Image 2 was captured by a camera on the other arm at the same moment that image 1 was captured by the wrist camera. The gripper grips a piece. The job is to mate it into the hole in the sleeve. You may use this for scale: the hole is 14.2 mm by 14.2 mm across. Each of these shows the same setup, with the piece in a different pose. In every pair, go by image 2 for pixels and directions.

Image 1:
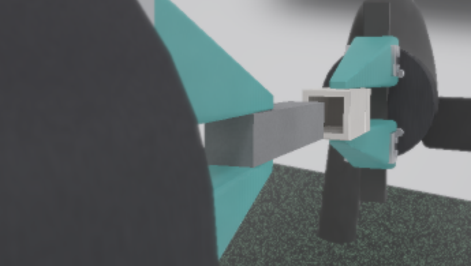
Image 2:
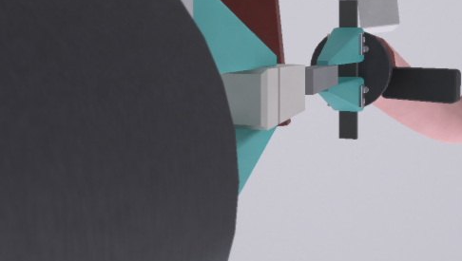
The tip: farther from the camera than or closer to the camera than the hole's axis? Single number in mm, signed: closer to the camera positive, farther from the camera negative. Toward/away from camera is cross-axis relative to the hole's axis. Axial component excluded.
0
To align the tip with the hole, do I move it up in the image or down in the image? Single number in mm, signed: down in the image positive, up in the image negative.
0
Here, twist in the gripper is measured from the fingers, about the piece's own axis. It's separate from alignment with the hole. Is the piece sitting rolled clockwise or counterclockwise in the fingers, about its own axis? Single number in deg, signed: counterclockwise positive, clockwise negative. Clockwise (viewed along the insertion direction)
0

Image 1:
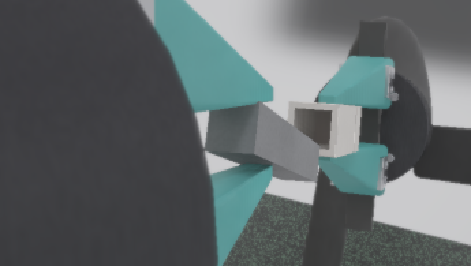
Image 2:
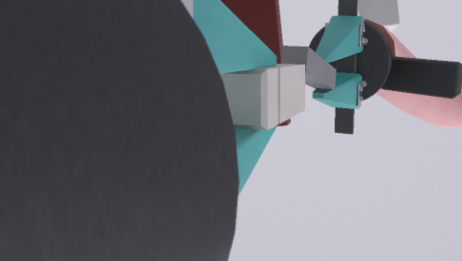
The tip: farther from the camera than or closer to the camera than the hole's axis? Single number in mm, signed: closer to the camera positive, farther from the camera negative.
3
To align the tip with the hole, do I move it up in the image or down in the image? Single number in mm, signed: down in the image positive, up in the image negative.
11
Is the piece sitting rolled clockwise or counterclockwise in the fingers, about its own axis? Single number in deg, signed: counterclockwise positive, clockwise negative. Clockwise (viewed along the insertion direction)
0

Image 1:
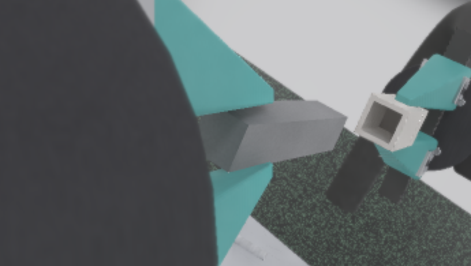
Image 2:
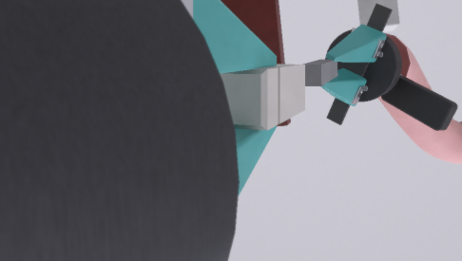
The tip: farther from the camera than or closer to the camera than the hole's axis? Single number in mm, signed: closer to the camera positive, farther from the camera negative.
-4
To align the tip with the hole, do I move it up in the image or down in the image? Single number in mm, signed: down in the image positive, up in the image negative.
2
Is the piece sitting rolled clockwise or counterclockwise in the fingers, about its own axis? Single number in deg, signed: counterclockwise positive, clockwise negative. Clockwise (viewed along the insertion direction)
-25
